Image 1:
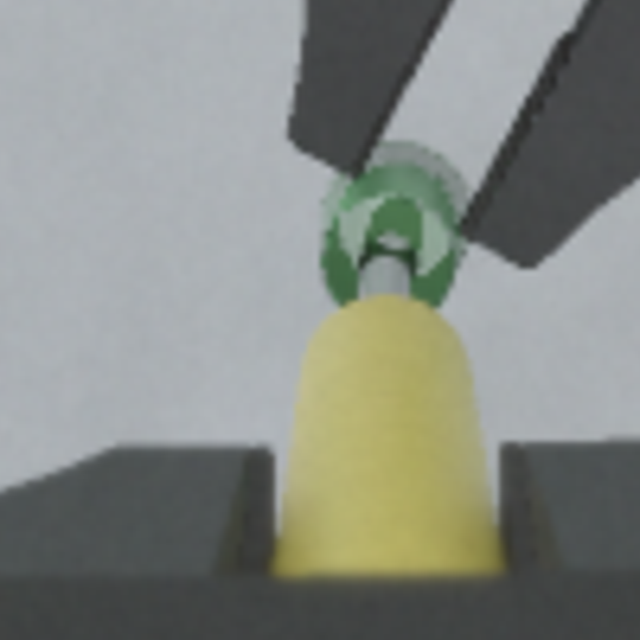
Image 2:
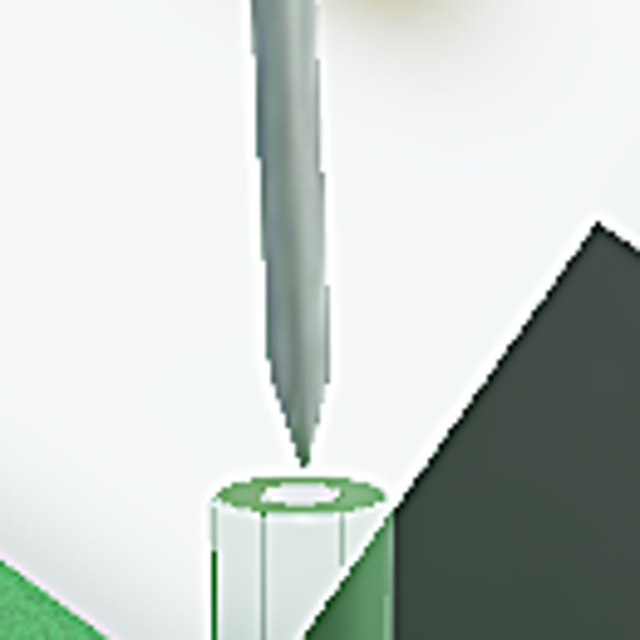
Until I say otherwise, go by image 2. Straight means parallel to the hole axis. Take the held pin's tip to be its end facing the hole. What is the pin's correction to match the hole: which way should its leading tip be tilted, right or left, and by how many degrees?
Left, 2 degrees
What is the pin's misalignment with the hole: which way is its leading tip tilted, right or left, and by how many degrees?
Right, 2 degrees
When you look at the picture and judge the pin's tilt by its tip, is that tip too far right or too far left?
The tip is too far right.
